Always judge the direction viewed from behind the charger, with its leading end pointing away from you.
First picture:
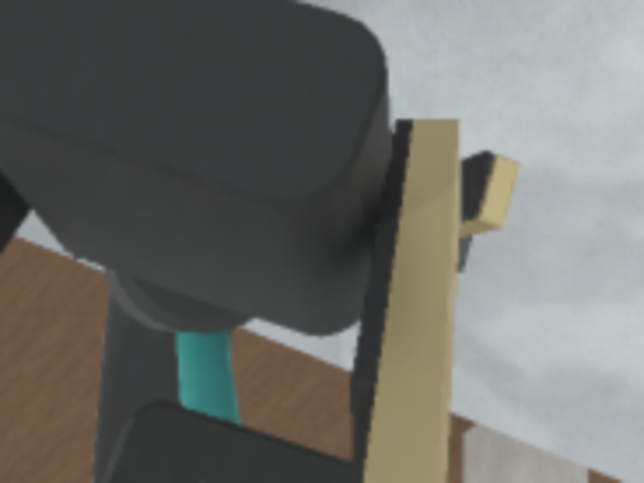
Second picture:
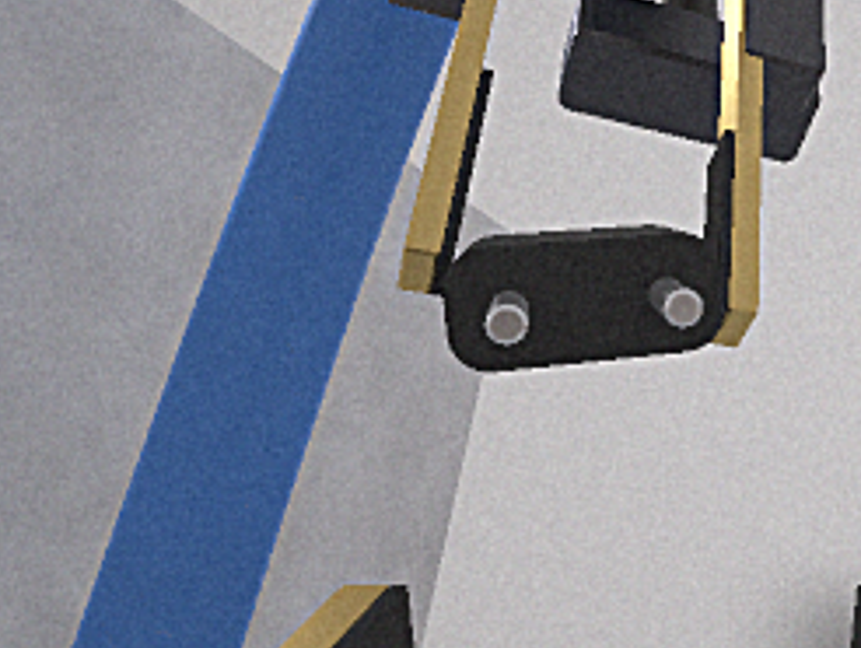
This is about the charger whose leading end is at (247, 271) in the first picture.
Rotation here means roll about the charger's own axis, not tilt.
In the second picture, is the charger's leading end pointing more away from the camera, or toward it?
toward
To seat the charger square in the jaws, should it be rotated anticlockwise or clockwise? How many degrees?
anticlockwise, 16.2°
